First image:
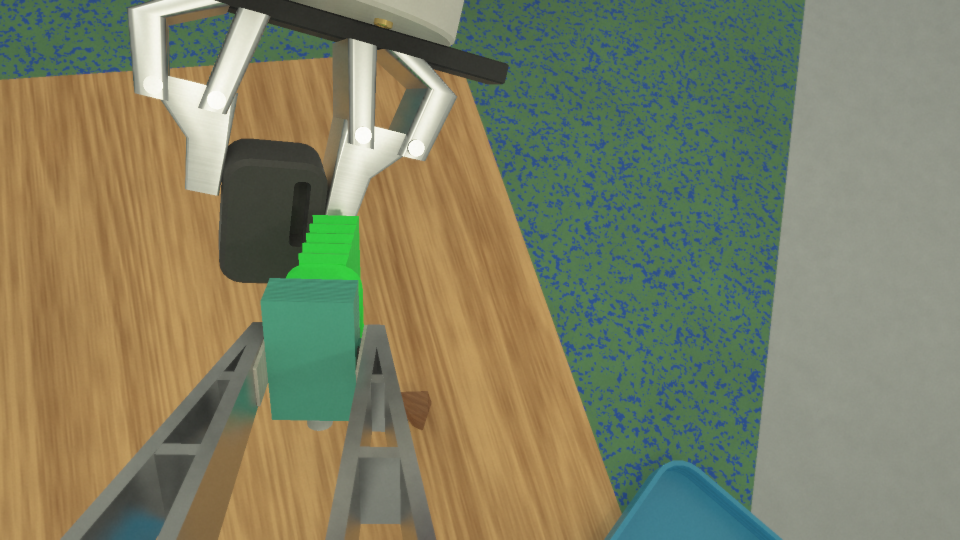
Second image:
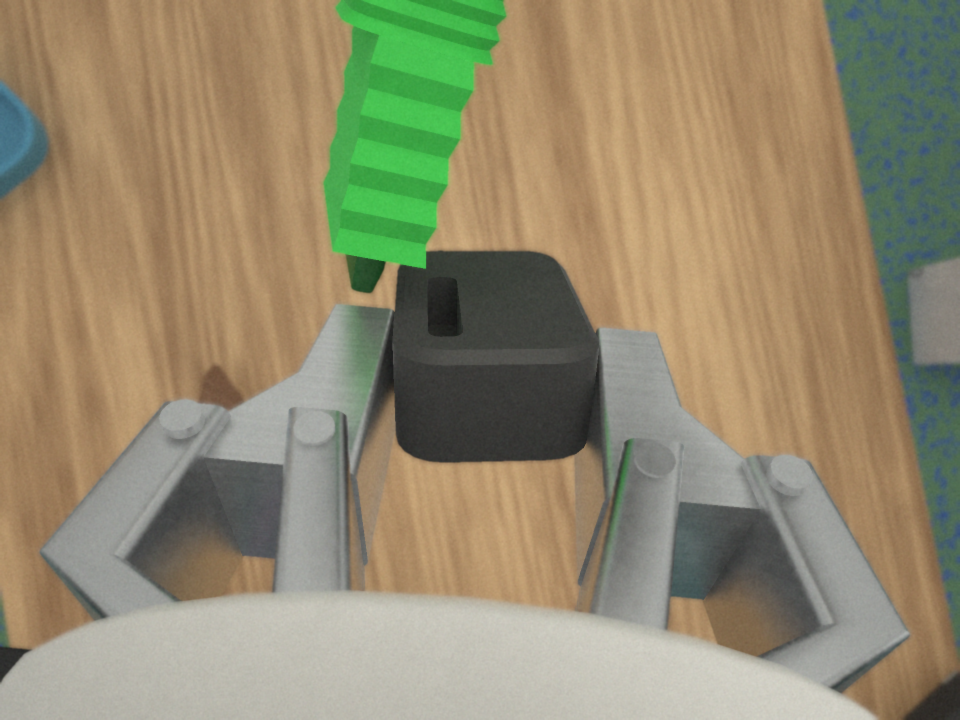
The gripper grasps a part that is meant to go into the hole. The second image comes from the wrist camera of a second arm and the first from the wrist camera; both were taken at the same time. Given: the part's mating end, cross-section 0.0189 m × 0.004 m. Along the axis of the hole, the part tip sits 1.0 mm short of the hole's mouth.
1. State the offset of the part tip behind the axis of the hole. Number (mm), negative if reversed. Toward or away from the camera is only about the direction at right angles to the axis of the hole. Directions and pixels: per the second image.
10.0
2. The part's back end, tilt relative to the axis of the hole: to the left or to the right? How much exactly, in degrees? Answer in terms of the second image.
15 degrees right
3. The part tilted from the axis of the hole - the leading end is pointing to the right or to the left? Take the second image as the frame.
left
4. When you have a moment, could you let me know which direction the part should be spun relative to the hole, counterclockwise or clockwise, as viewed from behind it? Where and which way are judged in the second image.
Clockwise
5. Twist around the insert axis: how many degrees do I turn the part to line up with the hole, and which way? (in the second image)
9°, clockwise
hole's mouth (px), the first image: (299, 215)
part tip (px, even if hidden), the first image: (341, 250)
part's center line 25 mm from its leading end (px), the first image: (329, 295)
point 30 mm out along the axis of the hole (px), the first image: (311, 269)
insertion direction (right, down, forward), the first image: [-0.27, -0.50, 0.82]
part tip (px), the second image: (358, 271)
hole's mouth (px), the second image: (443, 304)
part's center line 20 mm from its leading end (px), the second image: (388, 136)
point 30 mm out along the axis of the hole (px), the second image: (444, 69)
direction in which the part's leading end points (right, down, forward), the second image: [-0.28, 0.85, 0.44]
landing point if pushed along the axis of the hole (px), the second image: (358, 277)
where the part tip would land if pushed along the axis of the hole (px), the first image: (340, 248)
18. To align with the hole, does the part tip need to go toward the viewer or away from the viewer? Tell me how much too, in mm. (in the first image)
13.0 mm toward
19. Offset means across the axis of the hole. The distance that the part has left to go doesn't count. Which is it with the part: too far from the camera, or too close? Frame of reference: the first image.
Too far from the camera, 13.0 mm.
